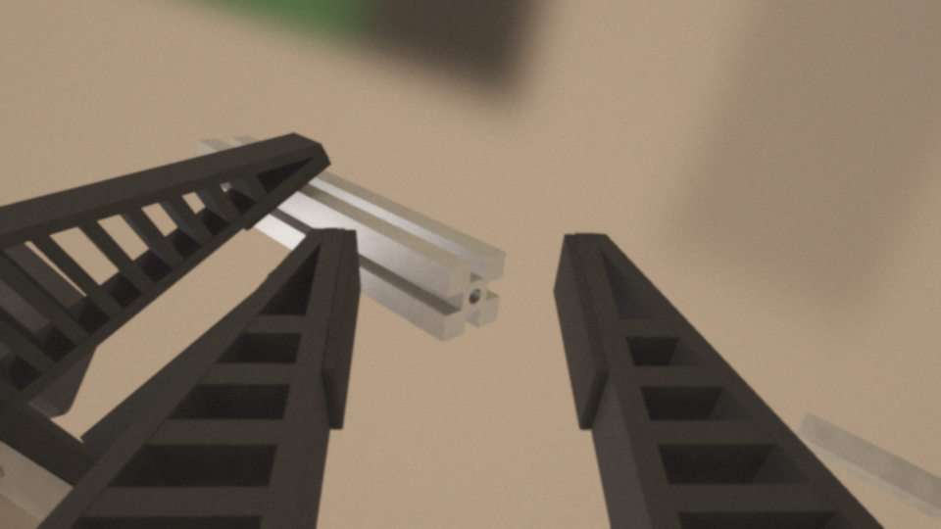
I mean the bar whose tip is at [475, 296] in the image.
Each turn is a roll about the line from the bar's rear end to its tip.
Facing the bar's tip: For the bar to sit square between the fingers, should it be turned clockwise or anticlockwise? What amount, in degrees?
30° anticlockwise
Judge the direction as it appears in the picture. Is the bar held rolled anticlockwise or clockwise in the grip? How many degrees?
30° clockwise
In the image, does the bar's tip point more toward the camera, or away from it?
Toward
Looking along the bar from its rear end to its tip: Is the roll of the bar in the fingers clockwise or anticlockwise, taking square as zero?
Anticlockwise
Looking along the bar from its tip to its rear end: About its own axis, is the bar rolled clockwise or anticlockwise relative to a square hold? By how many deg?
30° clockwise
